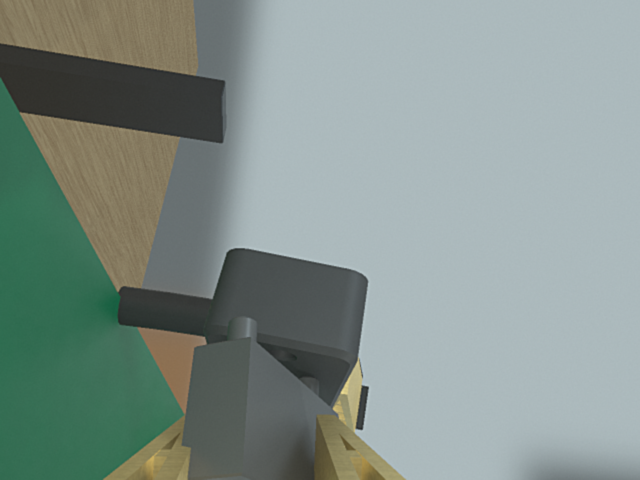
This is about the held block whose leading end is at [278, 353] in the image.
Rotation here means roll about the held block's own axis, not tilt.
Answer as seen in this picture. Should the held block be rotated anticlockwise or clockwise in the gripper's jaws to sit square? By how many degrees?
26° clockwise
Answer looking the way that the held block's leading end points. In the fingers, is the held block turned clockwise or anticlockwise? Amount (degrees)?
26° anticlockwise
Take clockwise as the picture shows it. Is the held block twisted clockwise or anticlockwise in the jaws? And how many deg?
26° anticlockwise
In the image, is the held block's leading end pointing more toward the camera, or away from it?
away
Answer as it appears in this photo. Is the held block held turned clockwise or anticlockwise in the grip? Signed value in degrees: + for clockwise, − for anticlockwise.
-26
